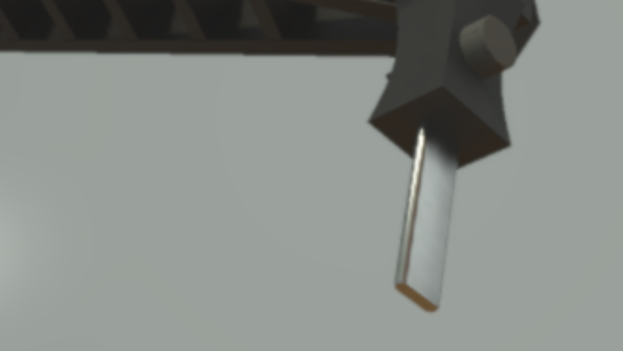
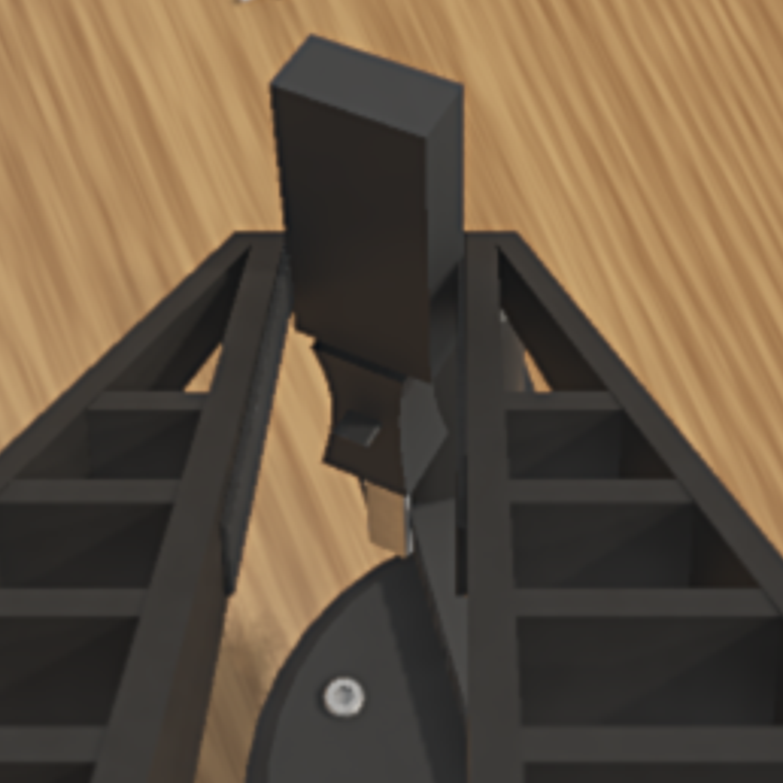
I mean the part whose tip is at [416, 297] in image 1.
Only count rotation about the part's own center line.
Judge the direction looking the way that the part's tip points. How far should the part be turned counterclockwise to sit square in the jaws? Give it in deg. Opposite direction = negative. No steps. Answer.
26.3

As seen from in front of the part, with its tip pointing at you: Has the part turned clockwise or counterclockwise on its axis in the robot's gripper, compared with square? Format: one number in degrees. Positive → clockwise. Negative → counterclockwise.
-26.3

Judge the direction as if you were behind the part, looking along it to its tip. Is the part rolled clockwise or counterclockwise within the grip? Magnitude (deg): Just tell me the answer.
Clockwise, 26.3 deg

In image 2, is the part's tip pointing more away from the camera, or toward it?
Away
